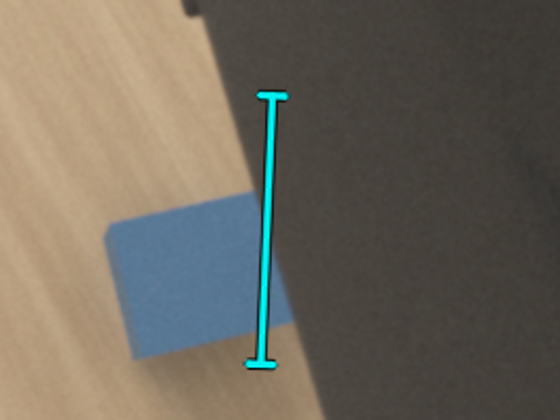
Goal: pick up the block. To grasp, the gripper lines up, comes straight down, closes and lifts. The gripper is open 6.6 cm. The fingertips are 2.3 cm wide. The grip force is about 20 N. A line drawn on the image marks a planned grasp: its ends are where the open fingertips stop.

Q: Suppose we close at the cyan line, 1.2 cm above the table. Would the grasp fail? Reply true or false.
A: false
